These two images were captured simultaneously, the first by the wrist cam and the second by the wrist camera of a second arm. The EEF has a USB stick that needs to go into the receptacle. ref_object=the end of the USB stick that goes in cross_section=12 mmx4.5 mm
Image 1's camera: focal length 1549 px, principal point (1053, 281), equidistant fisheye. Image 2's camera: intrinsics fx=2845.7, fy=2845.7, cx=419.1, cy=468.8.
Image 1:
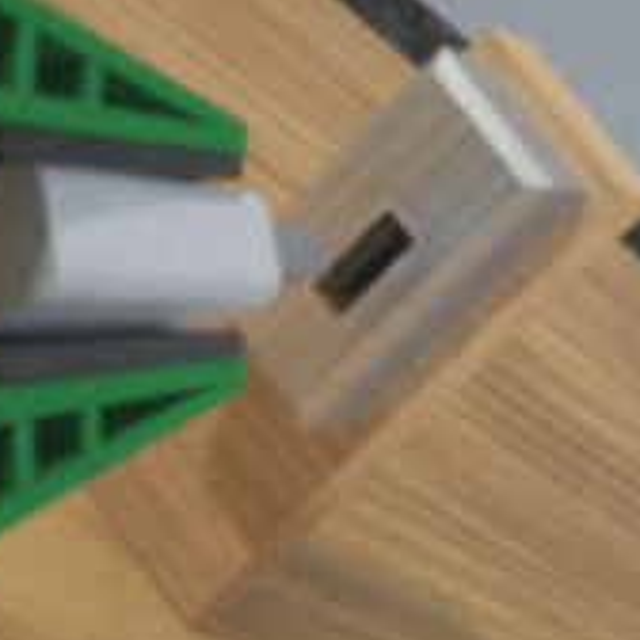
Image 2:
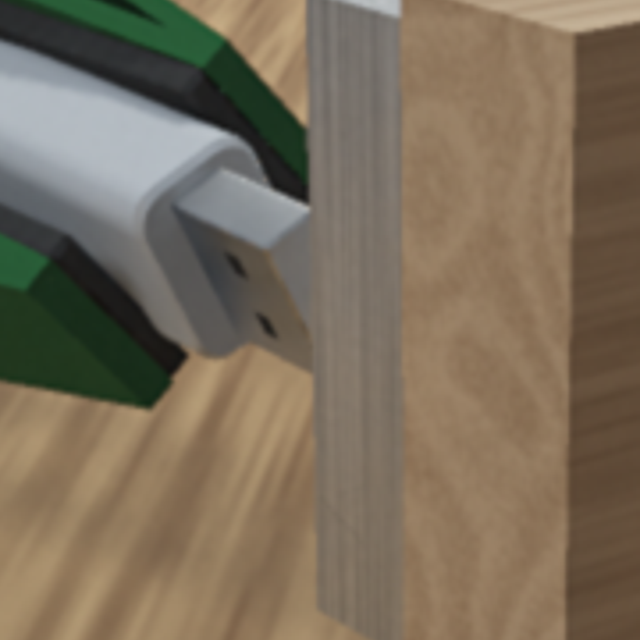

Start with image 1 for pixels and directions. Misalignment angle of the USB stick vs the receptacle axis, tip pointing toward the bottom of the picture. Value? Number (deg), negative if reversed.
2
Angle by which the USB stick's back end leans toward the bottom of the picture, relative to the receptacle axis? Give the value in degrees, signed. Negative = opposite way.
-2
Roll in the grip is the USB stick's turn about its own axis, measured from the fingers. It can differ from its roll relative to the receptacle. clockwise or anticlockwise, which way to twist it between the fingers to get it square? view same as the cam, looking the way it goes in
clockwise
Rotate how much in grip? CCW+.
-15°
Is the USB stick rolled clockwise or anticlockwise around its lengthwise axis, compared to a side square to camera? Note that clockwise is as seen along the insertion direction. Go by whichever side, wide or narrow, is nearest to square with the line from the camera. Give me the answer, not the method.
Anticlockwise
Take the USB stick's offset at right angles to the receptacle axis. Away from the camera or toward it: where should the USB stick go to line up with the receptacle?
Toward it
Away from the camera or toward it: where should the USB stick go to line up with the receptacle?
Toward it
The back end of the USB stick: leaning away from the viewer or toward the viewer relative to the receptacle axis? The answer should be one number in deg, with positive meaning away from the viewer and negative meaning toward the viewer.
0
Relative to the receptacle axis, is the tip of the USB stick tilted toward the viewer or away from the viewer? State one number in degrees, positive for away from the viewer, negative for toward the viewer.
0
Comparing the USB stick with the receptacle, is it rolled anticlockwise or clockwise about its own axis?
Clockwise
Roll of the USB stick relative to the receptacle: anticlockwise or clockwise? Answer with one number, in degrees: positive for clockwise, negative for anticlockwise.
26
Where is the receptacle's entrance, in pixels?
(362, 264)
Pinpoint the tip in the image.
(273, 267)
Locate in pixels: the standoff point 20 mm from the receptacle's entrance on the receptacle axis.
(271, 266)
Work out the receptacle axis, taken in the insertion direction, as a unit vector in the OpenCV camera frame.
[0.00, -0.02, 1.00]
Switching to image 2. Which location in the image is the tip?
(324, 299)
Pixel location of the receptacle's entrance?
(398, 303)
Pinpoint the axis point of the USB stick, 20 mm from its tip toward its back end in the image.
(167, 223)
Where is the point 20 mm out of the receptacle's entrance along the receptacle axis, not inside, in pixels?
(218, 228)
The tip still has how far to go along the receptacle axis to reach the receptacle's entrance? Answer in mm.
11.8 mm
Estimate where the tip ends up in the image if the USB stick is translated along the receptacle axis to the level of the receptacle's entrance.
(433, 345)
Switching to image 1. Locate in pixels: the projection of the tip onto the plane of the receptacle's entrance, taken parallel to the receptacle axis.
(326, 266)
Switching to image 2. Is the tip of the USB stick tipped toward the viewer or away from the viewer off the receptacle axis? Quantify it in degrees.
1 deg toward
